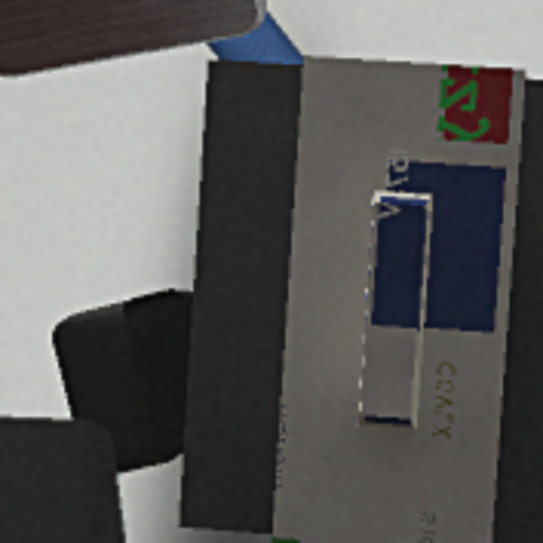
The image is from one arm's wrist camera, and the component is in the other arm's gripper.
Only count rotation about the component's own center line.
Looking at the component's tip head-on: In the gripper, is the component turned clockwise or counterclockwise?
clockwise
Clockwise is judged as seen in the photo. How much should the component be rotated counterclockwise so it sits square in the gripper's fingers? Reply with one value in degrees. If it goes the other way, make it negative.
18
